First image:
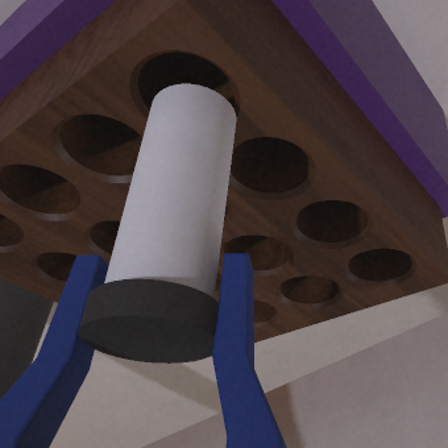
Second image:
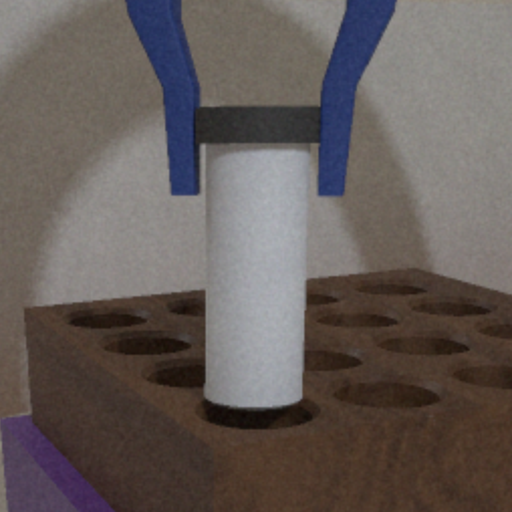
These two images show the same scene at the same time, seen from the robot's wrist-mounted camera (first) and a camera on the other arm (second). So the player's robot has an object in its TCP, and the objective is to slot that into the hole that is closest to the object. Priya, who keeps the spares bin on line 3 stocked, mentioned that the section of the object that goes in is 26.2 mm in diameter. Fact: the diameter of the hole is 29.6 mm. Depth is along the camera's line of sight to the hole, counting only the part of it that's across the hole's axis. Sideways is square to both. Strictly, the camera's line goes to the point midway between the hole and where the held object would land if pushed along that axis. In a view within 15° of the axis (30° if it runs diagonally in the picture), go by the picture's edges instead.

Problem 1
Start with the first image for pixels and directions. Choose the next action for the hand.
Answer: Swing the object's tail end 3.6° to the near side, pivoting on its tip. Move the object 3.8 mm left and 4.5 mm to the near side. Then slide it straight in.

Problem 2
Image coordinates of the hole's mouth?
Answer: (185, 97)

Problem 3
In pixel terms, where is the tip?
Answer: (195, 113)

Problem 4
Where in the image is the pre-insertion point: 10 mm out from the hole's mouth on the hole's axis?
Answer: (180, 119)

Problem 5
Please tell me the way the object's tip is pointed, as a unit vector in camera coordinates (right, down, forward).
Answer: [0.00, -0.82, 0.57]

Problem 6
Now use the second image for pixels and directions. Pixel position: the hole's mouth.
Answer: (257, 409)

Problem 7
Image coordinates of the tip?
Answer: (253, 399)

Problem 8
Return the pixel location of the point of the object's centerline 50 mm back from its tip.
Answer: (256, 208)

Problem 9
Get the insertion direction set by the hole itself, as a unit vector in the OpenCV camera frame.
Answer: [0.02, 0.92, 0.39]

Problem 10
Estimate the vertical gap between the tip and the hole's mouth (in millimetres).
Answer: 1.0 mm

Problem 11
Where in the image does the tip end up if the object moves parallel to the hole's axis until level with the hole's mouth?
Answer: (253, 402)

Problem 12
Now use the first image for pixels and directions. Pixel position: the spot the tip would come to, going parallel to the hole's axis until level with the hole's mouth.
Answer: (195, 111)

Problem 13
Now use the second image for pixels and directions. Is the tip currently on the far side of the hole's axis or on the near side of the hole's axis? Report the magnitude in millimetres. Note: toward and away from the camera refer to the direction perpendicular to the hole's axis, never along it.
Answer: far side, 5.8 mm

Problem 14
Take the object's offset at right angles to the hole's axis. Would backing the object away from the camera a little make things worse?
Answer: Yes
